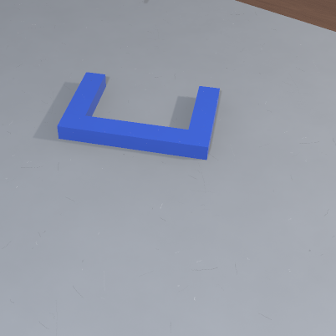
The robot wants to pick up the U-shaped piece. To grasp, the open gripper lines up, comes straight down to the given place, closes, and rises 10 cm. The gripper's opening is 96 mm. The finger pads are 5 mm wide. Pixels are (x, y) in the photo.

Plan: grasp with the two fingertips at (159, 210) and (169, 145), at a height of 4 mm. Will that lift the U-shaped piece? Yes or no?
No
